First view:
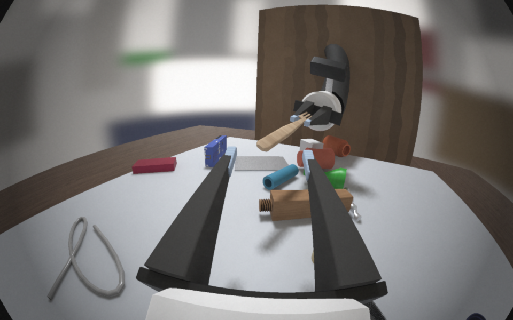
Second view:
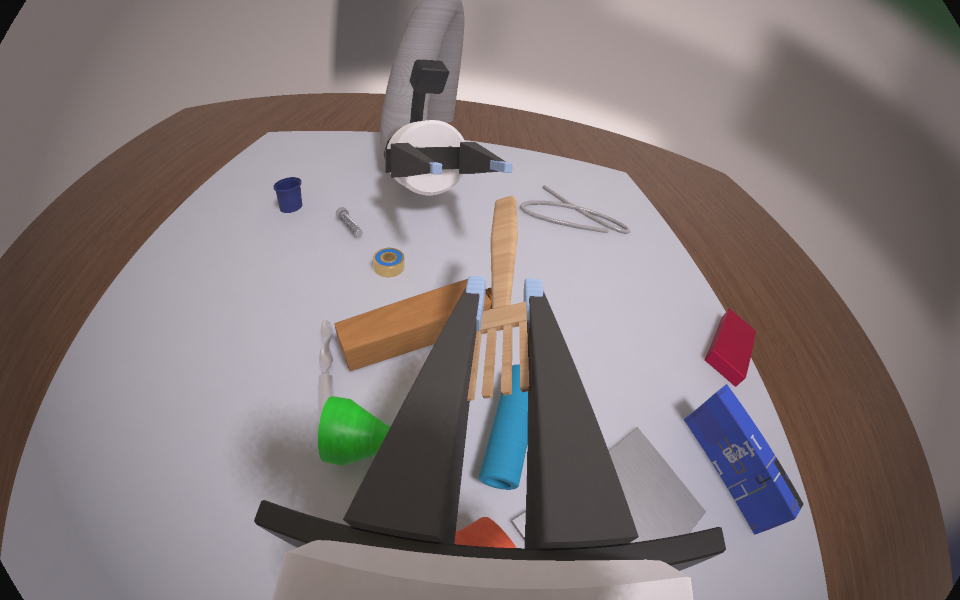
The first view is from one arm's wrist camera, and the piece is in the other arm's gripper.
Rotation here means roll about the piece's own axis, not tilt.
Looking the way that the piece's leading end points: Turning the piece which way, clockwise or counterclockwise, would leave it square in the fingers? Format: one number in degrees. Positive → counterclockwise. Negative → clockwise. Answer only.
-19
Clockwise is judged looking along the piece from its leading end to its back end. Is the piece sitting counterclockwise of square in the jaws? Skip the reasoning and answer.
No
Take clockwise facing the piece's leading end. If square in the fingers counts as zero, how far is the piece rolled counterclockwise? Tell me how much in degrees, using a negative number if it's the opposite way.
-19
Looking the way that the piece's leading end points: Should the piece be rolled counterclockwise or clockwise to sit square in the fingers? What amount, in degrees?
Clockwise, 19°
